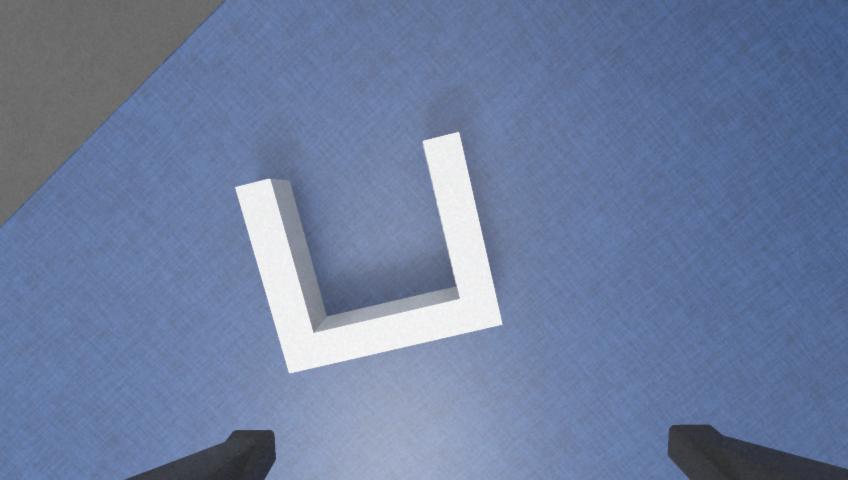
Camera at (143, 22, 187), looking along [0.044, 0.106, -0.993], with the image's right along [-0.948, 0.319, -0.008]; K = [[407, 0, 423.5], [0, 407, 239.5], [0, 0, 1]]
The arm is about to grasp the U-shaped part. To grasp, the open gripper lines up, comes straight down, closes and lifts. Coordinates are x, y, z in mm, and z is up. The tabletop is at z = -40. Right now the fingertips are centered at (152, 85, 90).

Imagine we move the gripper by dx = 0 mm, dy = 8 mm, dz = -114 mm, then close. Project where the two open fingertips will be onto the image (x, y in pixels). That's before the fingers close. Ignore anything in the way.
(360, 327) and (546, 325)

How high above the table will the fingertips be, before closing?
16 mm

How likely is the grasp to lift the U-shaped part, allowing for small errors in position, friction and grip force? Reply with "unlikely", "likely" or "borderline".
unlikely
